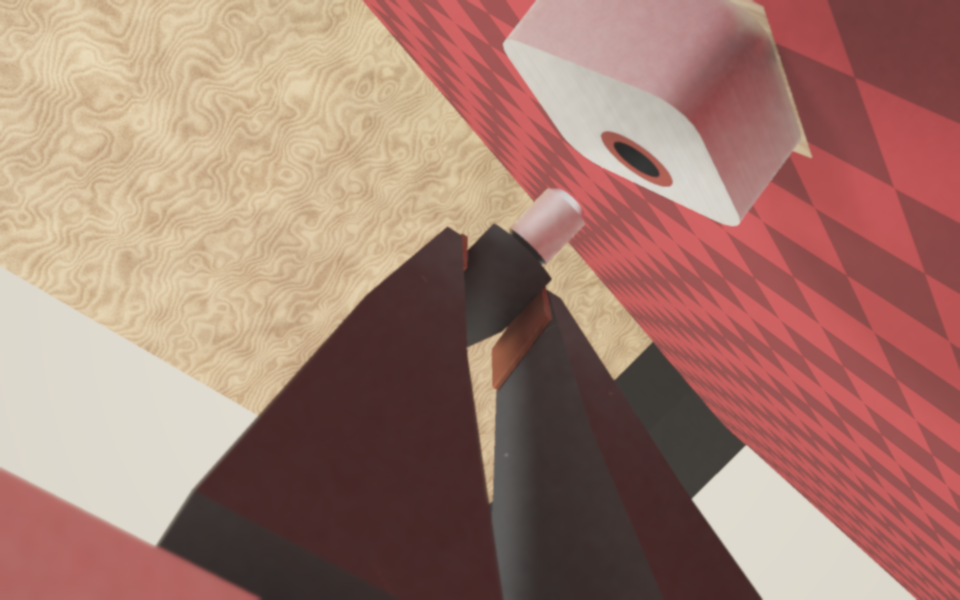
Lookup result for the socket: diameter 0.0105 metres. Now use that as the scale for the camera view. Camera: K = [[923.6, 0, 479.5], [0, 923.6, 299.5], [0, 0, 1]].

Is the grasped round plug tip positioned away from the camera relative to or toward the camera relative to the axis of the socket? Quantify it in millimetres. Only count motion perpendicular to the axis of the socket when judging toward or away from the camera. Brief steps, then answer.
Tip at [571, 201], socket at [636, 159]
Gap along the axis ≈ 11.0 mm
Pushed straight in, it lands at [603, 158]
Its miss has a component of 18.5 px away from the camera
Scale that way ≈ 1.49 px/mm
Offset = 18.5 / 1.49 = 12.4 mm
=> Away, 12.4 mm
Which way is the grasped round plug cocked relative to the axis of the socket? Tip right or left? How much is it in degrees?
Right, 7 degrees
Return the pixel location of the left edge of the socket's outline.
[613, 142]
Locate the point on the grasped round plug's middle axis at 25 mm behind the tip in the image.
[483, 292]
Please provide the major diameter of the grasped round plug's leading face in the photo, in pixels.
36 px
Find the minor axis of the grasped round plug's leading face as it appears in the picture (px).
7 px
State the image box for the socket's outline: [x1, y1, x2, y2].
[613, 141, 659, 177]
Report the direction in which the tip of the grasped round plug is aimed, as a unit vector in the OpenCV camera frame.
[0.69, -0.72, 0.05]
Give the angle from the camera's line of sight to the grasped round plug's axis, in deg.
79 degrees
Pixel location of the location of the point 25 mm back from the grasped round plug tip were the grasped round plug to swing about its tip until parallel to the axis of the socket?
[495, 301]
